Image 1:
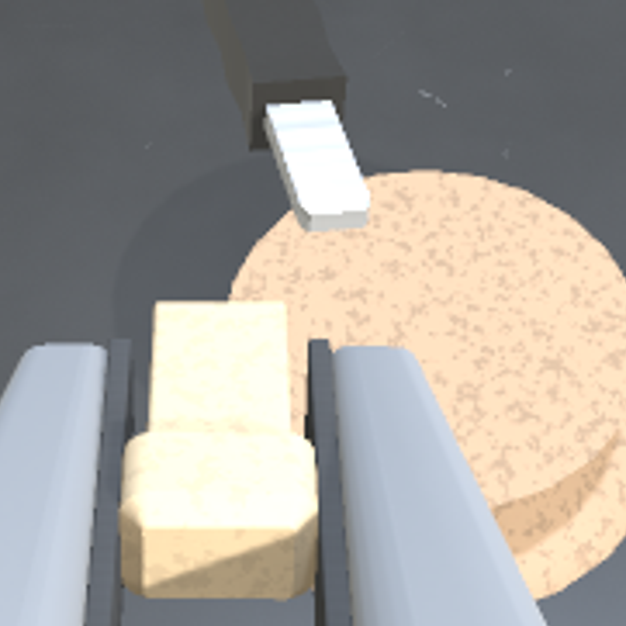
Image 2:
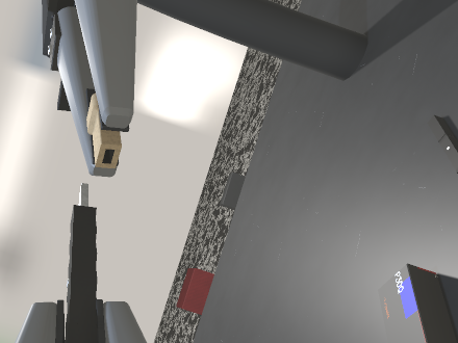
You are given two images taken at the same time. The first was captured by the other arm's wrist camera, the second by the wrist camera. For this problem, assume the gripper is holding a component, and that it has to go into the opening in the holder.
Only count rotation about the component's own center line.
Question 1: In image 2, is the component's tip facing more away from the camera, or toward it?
away
